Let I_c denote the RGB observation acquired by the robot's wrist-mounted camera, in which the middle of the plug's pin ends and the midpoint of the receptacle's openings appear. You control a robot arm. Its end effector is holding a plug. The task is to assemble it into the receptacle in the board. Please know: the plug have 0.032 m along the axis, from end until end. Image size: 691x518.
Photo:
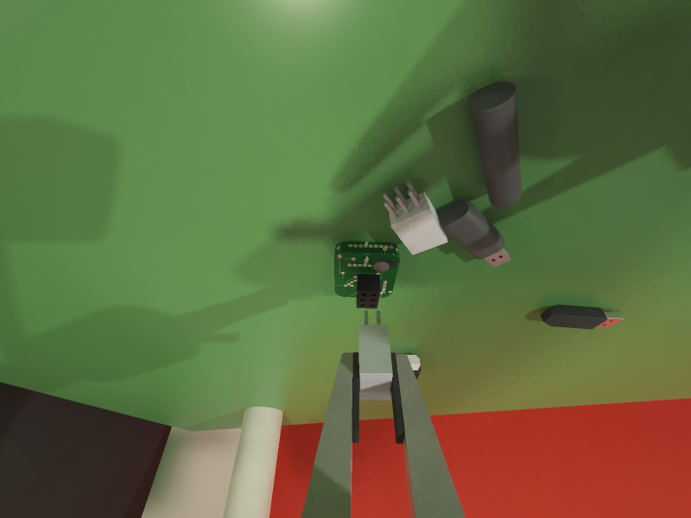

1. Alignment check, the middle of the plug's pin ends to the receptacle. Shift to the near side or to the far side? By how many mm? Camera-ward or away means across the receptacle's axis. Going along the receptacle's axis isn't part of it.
far side, 14.9 mm
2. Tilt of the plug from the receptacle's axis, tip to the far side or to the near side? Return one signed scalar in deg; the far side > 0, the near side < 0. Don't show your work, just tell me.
14.9
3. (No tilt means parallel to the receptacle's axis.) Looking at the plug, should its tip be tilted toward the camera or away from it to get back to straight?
toward
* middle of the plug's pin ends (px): (371, 319)
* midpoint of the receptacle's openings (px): (367, 300)
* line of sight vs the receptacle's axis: 58.6 degrees
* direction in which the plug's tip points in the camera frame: [0.03, -0.59, 0.81]
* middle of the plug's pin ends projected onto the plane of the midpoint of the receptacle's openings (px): (370, 284)
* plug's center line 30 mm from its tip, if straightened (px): (374, 392)
